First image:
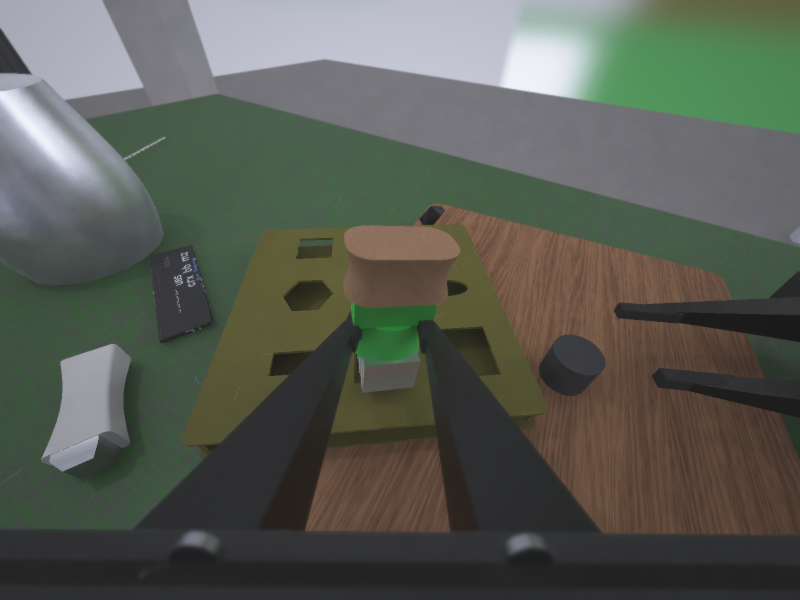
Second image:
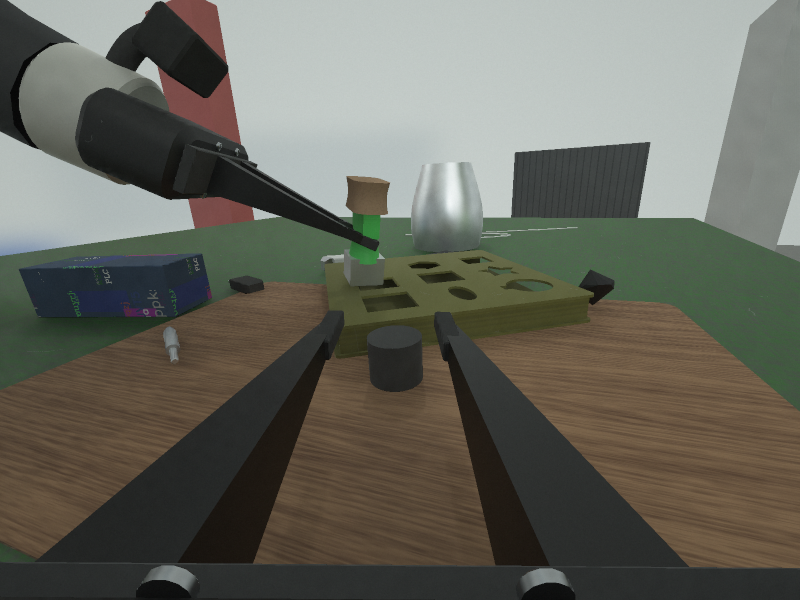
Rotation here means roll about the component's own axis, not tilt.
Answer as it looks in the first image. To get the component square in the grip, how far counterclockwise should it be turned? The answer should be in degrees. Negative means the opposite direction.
-13
